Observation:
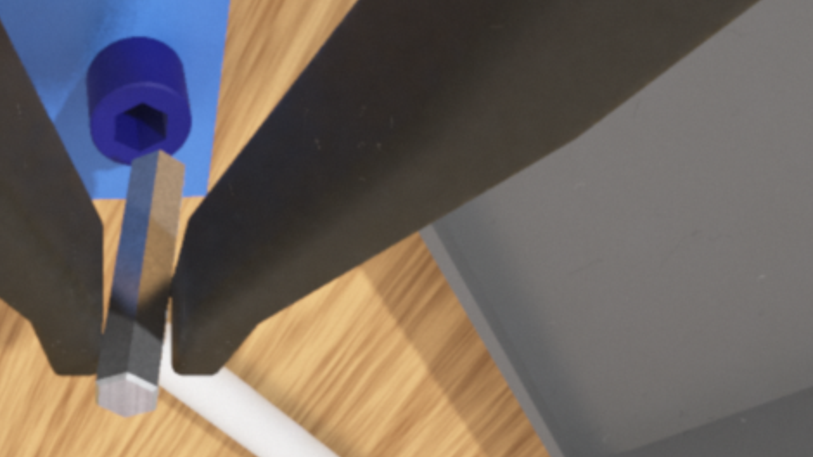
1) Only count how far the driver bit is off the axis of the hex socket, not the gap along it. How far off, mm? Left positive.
-1.8 mm
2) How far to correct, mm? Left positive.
1.8 mm
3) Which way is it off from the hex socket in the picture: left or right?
Right
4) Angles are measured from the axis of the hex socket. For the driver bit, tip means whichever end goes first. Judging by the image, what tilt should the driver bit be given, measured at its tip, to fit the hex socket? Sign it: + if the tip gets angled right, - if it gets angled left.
-10°
